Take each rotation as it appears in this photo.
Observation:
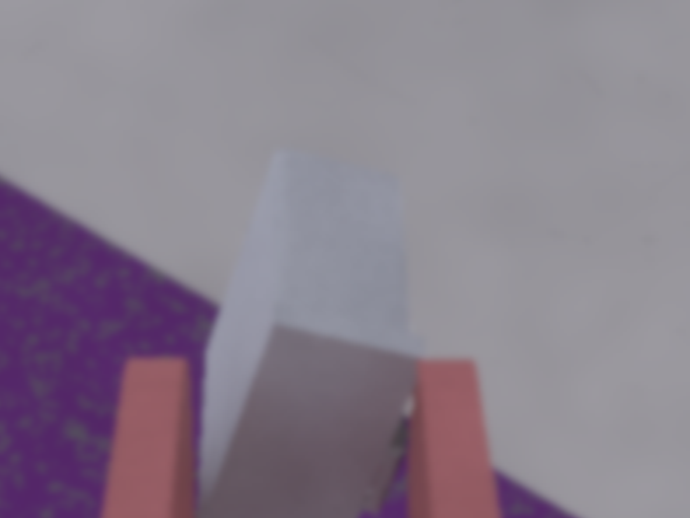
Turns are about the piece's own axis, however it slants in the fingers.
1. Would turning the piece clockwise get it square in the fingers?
no
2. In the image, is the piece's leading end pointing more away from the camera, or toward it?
away
